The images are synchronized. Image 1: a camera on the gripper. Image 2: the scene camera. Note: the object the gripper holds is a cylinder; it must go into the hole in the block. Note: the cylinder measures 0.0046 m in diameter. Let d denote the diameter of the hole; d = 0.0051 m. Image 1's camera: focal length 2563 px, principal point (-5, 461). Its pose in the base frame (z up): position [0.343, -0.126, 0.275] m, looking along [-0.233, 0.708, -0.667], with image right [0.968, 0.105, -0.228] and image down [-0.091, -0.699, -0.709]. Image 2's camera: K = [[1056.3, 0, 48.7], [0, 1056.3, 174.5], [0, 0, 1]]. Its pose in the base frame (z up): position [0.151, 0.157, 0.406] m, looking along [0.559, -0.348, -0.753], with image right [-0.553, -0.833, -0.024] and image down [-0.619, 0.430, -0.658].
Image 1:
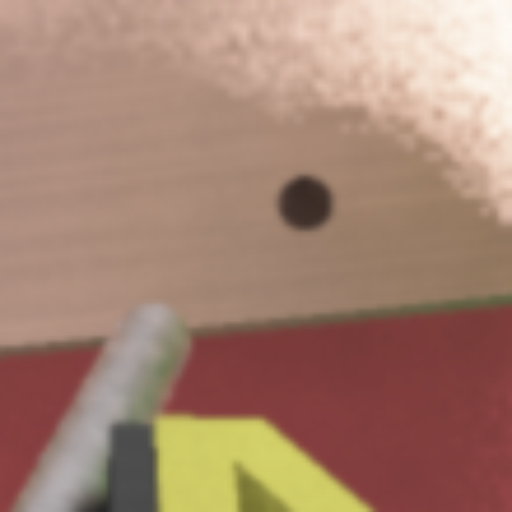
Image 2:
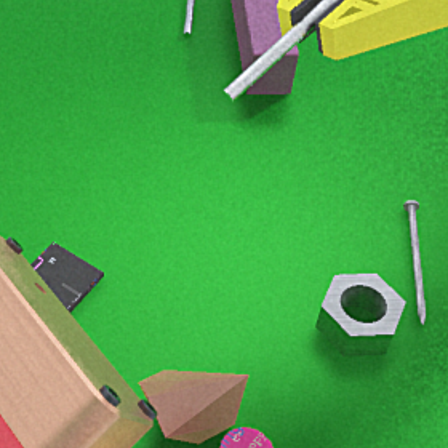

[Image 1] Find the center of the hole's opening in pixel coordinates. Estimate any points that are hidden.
(305, 203)
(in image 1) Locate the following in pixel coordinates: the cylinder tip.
(152, 341)
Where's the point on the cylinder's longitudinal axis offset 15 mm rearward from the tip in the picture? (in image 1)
(114, 416)
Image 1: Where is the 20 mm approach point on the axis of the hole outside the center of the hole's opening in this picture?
(282, 229)
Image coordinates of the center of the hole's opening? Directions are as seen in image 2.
(40, 287)
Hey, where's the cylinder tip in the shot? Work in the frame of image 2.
(228, 95)
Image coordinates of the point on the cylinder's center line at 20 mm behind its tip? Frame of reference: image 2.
(276, 51)
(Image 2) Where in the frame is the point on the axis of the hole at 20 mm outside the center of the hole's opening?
(83, 243)
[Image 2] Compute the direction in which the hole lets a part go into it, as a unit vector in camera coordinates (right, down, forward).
[-0.69, 0.72, 0.11]
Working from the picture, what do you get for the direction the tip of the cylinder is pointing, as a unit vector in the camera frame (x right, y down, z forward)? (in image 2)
[-0.74, 0.68, 0.02]
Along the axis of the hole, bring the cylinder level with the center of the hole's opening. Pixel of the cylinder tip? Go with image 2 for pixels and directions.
(40, 289)
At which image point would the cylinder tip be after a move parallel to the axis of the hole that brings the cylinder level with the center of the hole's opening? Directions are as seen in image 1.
(294, 194)
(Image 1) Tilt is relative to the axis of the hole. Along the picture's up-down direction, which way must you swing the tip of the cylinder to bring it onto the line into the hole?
Downward
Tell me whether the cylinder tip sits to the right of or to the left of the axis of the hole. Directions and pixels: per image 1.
Left
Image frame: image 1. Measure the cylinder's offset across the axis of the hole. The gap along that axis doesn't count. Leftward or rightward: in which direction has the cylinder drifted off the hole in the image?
Leftward
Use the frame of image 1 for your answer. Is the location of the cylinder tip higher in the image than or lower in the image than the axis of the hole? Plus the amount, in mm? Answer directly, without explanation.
0.8 mm higher
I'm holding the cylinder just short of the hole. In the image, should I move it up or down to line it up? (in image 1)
down
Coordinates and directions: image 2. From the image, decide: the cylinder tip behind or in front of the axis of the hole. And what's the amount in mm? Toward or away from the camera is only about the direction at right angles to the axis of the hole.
1.3 mm in front
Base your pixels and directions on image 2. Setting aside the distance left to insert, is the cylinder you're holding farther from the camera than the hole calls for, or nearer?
Nearer
